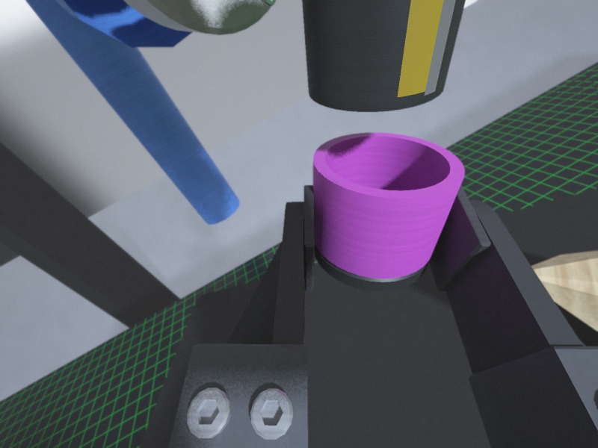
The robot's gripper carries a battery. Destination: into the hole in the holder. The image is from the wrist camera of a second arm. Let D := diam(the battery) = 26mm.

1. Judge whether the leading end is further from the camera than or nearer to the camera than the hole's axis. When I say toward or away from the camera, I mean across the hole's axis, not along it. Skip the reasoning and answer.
further
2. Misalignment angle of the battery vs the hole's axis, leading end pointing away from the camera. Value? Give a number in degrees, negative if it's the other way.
+4
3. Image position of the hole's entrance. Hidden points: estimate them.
(384, 158)
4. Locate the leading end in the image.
(372, 89)
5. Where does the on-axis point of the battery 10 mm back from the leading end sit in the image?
(377, 28)
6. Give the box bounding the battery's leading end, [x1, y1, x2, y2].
[309, 71, 443, 113]
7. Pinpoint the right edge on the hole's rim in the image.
(449, 165)
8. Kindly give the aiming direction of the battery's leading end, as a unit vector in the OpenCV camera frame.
[0.10, 0.73, 0.67]
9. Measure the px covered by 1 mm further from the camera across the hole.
1.9
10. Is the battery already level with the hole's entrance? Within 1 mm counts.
no
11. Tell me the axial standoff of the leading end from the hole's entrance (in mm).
13.7 mm
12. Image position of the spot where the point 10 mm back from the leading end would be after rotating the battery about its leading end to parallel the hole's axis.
(381, 28)
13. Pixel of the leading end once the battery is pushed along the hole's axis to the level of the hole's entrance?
(363, 152)
